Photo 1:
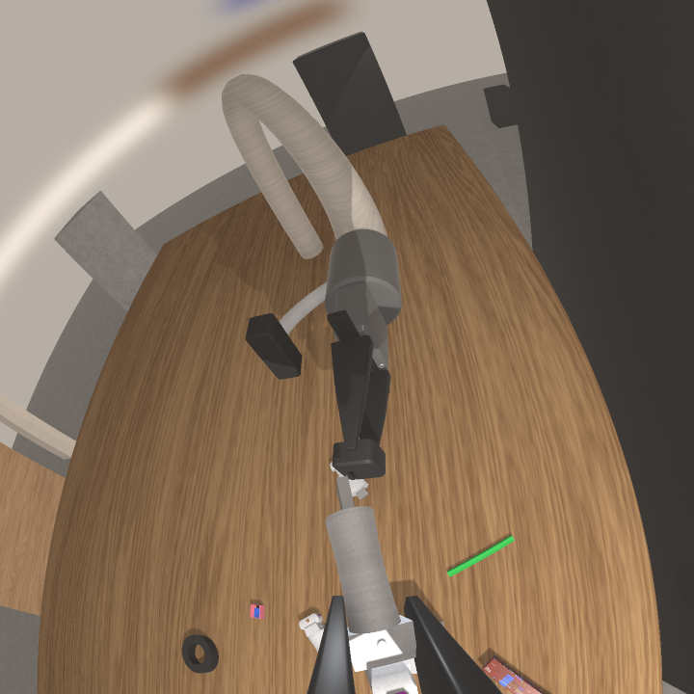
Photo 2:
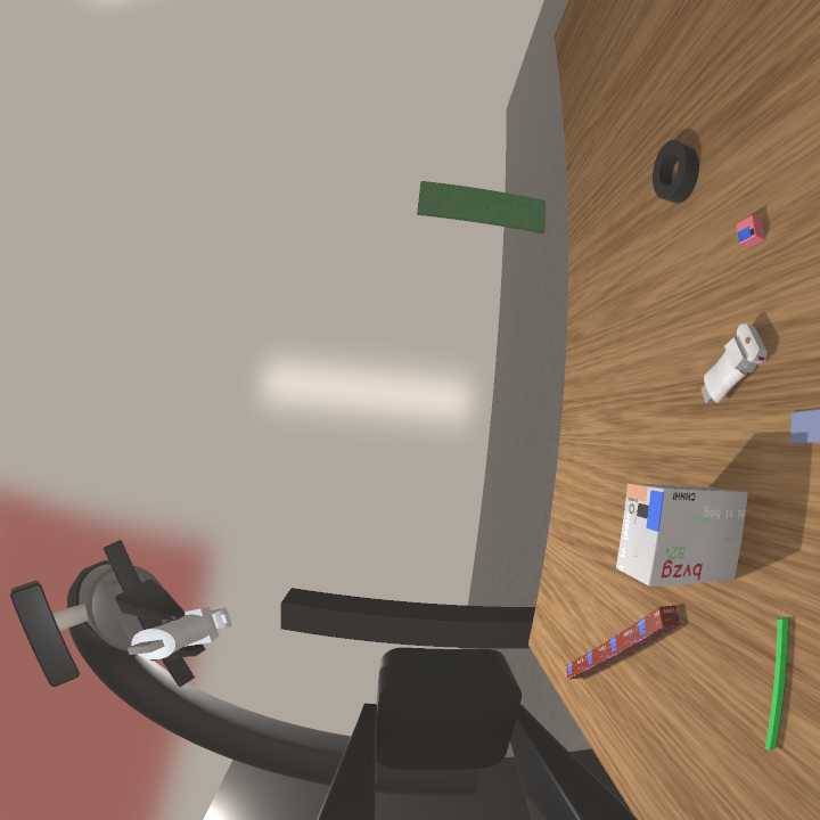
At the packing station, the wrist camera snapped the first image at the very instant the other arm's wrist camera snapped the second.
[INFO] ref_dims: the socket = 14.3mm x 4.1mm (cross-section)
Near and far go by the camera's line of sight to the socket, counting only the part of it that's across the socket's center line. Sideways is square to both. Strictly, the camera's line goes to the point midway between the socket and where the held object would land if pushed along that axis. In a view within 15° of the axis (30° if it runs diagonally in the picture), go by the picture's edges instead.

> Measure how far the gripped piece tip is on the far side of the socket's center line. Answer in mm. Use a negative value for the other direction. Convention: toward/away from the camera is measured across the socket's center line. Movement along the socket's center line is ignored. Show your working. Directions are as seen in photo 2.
Photo 2: tip at x=138, y=650, socket at x=459, y=673
Photo 1: tip at x=341, y=482, socket at x=353, y=475
Let g be the gap along the axis, d the offset away from photo 2's camera, and s the offset to the right in photo 2
s ≈ -92.8 mm
In photo 2 it looks 26.1 mm out along the axis: 0.59 g - 0.59 d - 0.55 s = 26.1
In photo 1 it looks 2.4 mm out along the axis: 0.95 g - 0.23 d + 0.23 s = 2.4
Solving: g = 46.5 mm, d = 88.8 mm
So: 88.8
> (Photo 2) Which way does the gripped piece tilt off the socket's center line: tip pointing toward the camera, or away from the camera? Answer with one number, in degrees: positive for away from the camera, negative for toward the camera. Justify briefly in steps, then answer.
Tip at x=138, y=650
50 mm back along its center line: x=196, y=625
If it were straight, that would be at x=184, y=604
The difference has a component of 10.3 px away from the camera
At about 1.47 px/mm, that's 10.3 / 1.47 = 7.0 mm
Its tail end leans asin(7.0 / 50) = 8° that way, so its tip points toward the camera
So: -8
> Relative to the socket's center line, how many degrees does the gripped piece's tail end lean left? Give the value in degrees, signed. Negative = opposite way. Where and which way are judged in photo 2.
-12
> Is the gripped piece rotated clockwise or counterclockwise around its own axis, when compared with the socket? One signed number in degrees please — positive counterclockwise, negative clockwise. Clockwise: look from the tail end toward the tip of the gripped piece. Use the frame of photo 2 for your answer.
-23
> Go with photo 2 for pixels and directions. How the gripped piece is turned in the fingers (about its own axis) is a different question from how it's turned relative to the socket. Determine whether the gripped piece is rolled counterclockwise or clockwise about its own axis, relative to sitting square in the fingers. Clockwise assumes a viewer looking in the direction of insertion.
Counterclockwise
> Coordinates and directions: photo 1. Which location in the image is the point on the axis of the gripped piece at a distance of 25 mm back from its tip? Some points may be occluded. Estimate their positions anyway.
x=359, y=562
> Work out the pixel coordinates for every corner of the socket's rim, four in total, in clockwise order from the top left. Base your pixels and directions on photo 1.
x=346, y=471, x=352, y=471, x=359, y=477, x=354, y=478
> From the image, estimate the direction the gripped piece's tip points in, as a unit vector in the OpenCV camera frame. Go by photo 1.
[-0.21, -0.80, 0.57]
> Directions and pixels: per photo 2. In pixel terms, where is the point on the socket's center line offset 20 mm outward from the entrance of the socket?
x=448, y=636
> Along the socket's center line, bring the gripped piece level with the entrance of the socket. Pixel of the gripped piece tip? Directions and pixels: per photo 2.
x=78, y=710
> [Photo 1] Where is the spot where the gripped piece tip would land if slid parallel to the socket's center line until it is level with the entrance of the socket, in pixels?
x=347, y=359
